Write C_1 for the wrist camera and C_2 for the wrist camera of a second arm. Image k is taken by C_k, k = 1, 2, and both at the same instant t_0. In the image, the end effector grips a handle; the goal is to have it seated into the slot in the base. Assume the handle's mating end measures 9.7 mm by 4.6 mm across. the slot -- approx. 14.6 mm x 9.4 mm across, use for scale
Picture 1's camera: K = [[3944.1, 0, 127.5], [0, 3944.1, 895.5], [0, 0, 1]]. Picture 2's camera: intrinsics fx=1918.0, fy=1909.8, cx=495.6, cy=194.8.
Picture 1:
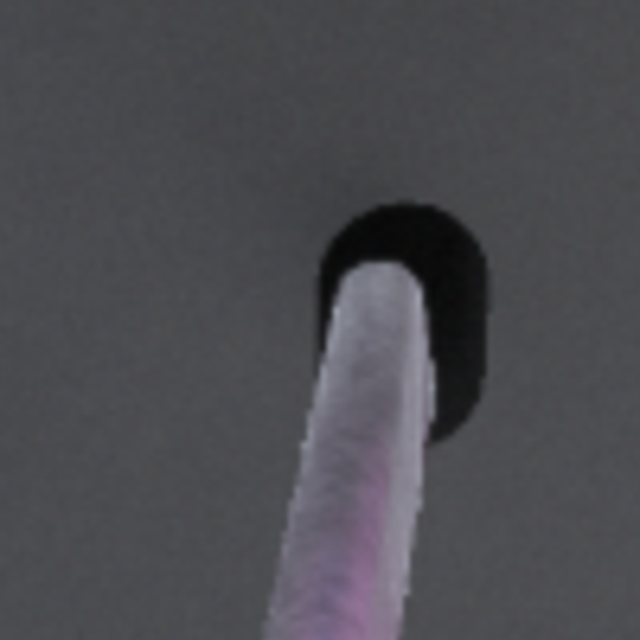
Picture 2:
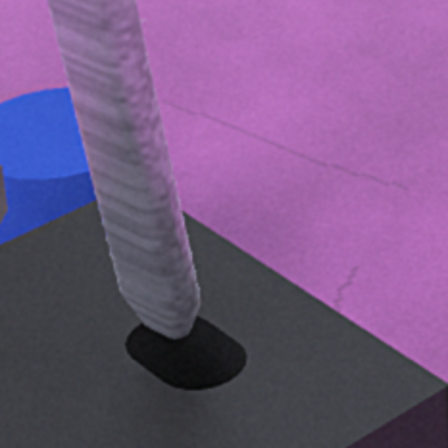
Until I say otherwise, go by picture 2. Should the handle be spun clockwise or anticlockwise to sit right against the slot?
clockwise

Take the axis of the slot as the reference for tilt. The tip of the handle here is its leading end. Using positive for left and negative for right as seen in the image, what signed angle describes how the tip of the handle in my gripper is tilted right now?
-4°

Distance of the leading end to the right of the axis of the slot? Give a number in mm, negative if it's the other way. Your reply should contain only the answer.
-1.5

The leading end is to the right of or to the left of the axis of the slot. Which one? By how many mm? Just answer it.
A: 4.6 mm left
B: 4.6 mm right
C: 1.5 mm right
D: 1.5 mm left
D

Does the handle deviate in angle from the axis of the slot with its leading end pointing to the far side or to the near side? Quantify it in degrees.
Far side, 4 degrees

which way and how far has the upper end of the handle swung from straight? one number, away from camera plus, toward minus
-4°
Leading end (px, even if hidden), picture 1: (390, 319)
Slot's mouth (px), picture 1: (401, 329)
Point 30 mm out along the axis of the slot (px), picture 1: (423, 541)
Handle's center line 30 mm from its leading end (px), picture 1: (349, 549)
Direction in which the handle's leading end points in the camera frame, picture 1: [0.12, -0.49, 0.86]
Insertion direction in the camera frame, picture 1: [0.03, -0.47, 0.88]
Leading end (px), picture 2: (167, 323)
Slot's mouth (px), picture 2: (185, 350)
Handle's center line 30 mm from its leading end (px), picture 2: (111, 86)
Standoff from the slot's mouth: 3.0 mm
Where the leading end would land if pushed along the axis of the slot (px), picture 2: (170, 347)
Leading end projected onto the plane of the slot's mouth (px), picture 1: (388, 300)
